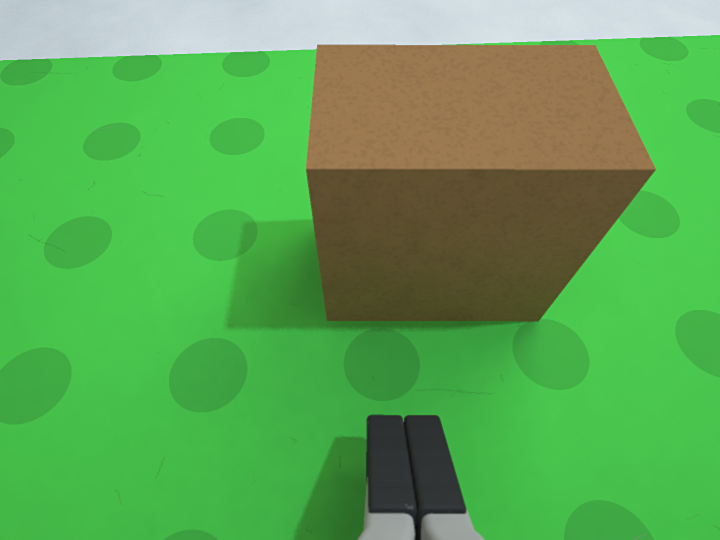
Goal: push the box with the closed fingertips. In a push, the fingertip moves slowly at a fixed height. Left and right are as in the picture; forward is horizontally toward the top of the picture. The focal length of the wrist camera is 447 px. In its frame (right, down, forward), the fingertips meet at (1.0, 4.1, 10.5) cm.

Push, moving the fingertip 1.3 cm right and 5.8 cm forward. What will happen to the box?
It slides along with almost no turn.
